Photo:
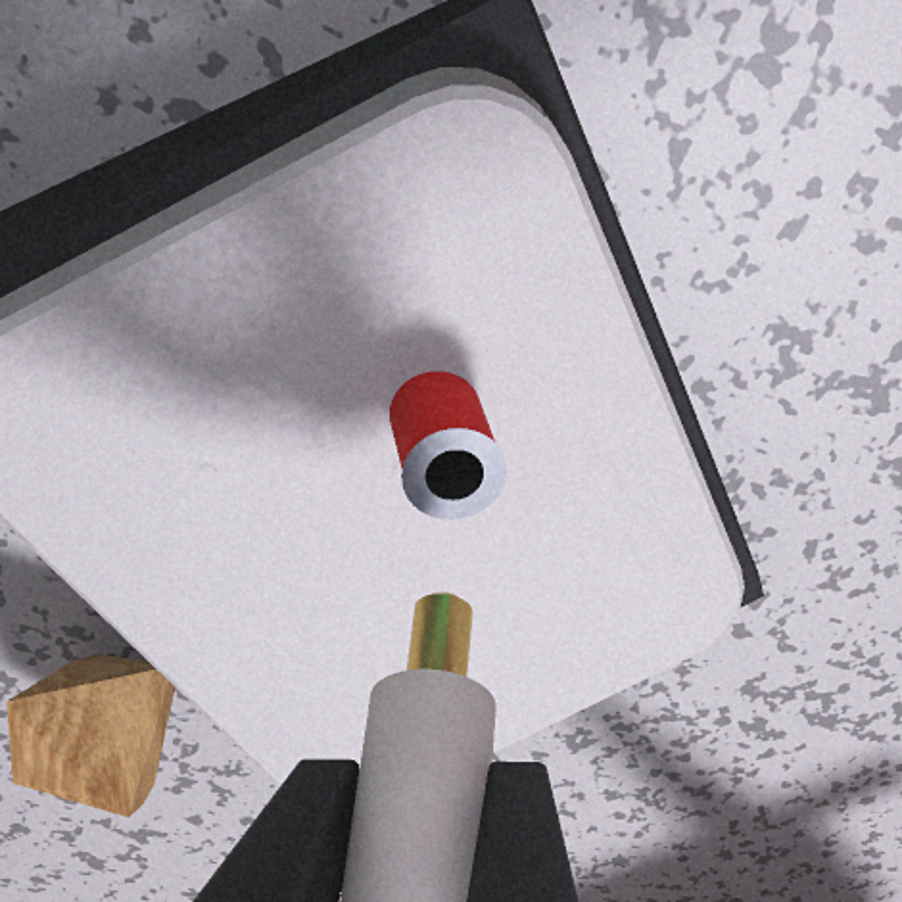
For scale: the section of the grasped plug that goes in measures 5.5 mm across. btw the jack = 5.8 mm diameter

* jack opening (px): x=454, y=475
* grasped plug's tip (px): x=444, y=604
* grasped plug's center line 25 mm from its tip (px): x=417, y=848
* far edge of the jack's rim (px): x=461, y=499
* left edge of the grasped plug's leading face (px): x=424, y=604
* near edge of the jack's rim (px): x=448, y=450
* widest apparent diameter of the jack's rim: 59 px
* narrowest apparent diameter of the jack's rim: 50 px
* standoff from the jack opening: 10.8 mm
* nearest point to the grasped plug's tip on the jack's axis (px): x=474, y=539
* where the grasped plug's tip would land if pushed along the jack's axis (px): x=427, y=538
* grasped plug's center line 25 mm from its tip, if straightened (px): x=494, y=799
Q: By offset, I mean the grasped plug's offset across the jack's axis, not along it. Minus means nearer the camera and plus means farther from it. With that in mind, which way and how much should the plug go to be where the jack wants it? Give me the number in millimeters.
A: -6.4 mm
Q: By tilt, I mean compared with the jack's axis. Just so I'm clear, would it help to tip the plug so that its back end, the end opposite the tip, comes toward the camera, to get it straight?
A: Yes
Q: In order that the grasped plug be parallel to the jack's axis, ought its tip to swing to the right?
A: no
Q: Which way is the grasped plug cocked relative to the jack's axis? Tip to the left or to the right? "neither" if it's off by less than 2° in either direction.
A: right
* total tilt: 21°
